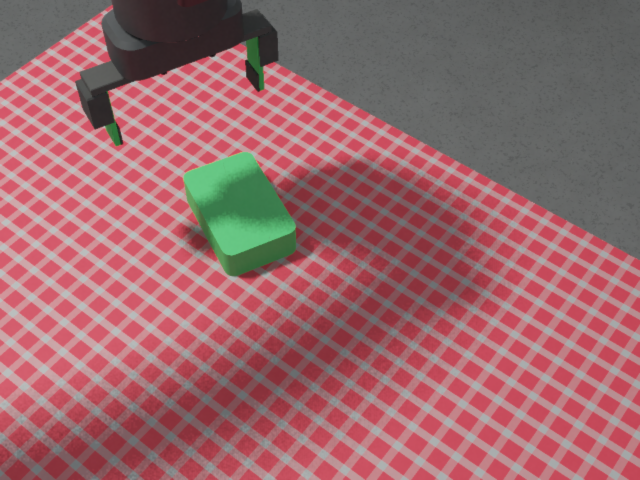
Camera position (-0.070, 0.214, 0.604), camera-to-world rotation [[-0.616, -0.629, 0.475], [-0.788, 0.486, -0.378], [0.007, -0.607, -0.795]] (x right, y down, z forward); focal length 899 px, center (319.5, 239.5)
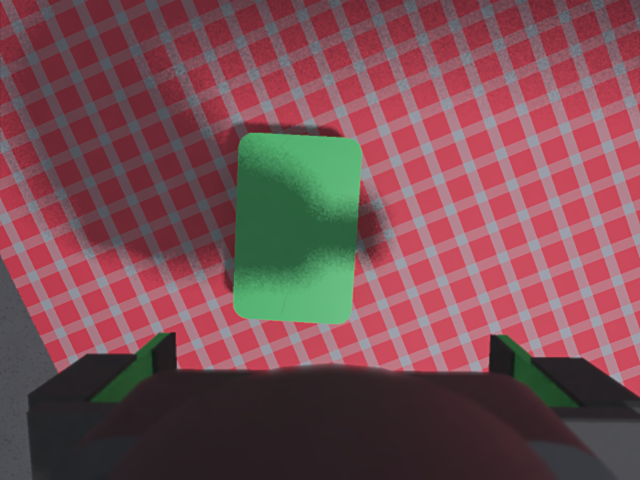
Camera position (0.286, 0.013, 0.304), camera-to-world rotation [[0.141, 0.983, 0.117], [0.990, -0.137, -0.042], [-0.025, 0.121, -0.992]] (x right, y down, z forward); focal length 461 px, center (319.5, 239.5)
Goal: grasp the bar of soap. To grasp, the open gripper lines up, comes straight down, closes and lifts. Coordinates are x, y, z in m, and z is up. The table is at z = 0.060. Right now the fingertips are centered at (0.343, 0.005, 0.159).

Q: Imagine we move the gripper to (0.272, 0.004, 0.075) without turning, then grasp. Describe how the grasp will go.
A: It's held firmly, and lifts cleanly.

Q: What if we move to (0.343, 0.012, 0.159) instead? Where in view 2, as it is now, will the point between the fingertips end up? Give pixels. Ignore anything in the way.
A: (351, 357)

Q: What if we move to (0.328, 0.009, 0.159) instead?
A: (335, 314)

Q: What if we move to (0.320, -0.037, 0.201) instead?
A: (136, 356)

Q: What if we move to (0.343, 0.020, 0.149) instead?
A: (372, 343)
